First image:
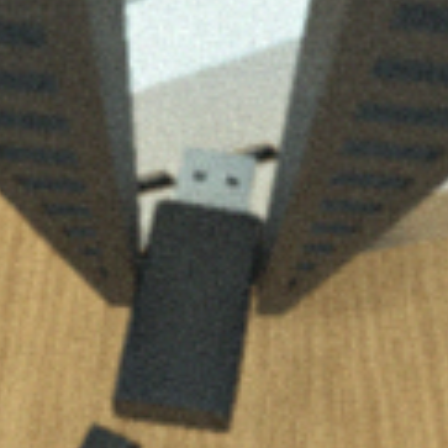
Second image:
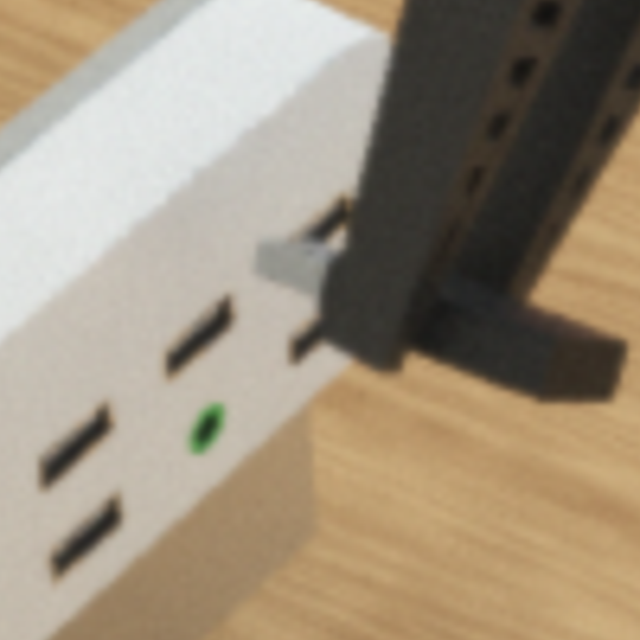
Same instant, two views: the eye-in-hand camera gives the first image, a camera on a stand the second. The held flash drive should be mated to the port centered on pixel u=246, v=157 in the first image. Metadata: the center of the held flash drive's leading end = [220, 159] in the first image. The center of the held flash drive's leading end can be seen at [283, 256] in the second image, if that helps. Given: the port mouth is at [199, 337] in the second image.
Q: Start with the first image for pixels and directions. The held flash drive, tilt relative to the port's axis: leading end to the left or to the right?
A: Right
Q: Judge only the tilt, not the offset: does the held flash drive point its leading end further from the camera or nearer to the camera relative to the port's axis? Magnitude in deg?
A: Further, 6.3°
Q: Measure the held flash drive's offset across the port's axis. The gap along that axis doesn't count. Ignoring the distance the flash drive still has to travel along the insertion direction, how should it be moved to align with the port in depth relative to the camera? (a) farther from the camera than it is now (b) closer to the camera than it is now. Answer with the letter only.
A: a
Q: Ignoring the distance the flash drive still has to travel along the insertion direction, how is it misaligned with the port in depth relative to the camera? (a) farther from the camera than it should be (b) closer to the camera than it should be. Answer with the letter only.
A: b
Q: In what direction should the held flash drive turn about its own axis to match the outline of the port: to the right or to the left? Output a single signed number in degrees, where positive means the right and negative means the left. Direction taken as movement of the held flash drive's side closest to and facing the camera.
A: -36.9
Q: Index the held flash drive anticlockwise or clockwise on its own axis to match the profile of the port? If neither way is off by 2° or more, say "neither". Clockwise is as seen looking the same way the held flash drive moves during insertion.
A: Anticlockwise
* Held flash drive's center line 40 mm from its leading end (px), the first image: [178, 380]
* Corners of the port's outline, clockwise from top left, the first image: [210, 158], [267, 143], [282, 156], [225, 171]
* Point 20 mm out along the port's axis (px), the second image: [324, 403]
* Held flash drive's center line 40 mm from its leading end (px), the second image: [546, 356]
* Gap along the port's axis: 10 mm
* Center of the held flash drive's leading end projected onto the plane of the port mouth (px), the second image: [219, 224]
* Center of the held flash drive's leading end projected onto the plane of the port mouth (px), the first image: [225, 108]
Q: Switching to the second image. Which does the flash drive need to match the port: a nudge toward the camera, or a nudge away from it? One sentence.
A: It needs a nudge away from the camera.
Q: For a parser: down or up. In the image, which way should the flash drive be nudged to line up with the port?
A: down
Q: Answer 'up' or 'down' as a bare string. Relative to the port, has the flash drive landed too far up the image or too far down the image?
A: up
